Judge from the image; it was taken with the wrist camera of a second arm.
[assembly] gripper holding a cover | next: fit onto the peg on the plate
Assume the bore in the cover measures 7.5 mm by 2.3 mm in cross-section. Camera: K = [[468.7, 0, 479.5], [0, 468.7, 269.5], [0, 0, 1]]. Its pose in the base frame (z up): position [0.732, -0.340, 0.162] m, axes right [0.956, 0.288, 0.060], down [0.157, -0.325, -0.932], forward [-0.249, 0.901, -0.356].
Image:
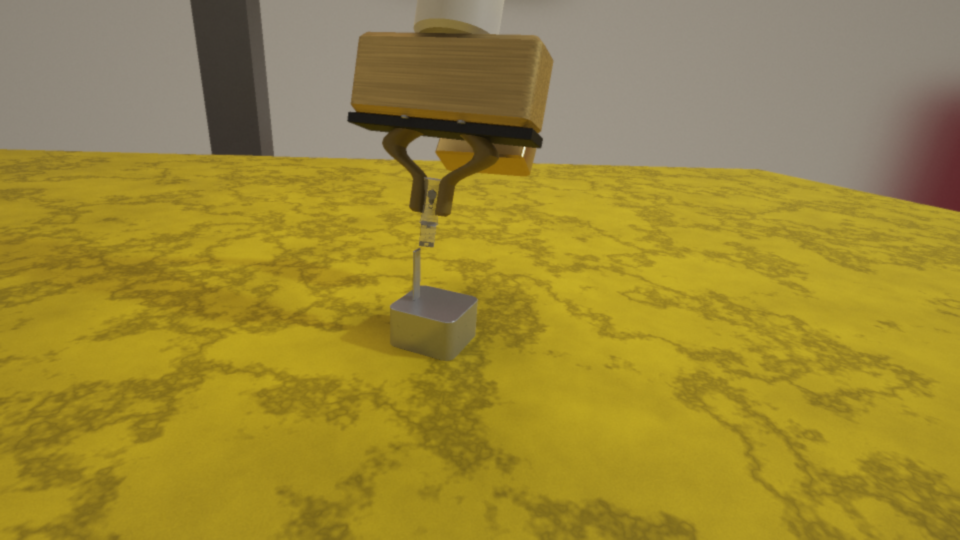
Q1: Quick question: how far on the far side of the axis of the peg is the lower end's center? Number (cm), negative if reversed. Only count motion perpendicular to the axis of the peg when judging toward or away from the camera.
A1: 0.3
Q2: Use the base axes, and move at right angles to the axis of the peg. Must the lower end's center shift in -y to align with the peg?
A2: Yes
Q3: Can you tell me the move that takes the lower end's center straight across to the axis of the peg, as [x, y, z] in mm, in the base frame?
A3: [-4.1, -4.5, 0.0]
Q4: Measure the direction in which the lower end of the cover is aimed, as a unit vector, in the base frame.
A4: [-0.05, -0.11, -0.99]
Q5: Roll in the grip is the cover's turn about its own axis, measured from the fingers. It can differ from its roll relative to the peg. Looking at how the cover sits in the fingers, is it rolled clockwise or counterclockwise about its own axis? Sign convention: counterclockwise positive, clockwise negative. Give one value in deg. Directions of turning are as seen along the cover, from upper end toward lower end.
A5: 27.0
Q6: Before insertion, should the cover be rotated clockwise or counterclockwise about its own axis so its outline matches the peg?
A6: Clockwise
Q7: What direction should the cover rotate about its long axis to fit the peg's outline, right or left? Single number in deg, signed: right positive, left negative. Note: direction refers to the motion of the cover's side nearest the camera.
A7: -26.9
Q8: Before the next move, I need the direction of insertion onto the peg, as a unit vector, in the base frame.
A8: [0.00, 0.00, -1.00]
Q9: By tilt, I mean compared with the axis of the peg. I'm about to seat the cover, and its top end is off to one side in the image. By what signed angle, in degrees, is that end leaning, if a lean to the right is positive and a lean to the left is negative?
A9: 5.0°
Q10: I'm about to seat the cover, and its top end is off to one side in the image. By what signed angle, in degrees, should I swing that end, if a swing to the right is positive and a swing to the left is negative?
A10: -5.0°
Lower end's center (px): (426, 244)
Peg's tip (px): (416, 249)
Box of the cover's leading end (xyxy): [418, 240, 433, 247]
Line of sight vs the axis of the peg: 71.3°
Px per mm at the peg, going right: 1.7
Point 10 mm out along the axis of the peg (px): (417, 233)
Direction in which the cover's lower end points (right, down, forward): [-0.14, 0.95, 0.27]
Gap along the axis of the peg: 0.3 cm
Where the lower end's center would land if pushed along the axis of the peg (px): (426, 248)
